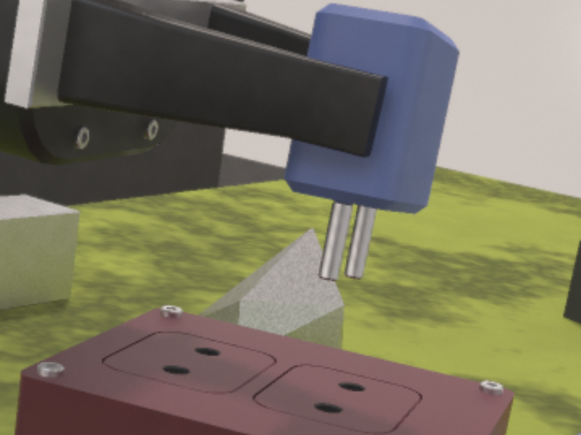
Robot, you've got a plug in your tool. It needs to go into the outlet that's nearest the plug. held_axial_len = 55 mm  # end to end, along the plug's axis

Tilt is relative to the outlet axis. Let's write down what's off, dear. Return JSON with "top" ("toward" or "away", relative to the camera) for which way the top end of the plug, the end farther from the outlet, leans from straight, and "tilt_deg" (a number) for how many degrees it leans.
{"top": "away", "tilt_deg": 8}
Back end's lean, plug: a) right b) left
a
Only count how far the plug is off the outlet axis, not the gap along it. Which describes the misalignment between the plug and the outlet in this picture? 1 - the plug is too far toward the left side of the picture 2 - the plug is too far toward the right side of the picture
1
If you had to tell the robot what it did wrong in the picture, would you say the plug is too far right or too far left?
I'd say it's too far left.
